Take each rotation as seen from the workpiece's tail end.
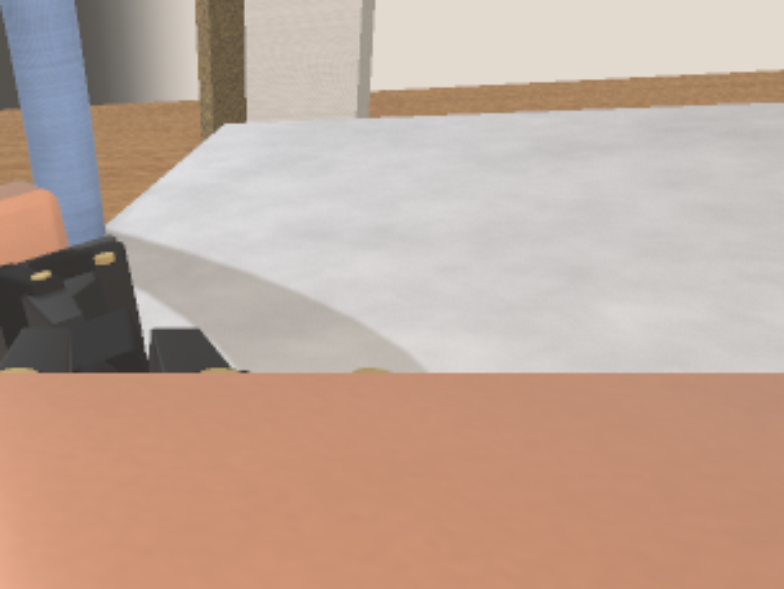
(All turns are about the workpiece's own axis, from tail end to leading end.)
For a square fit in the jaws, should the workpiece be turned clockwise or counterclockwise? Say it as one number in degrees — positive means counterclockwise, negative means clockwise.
-22
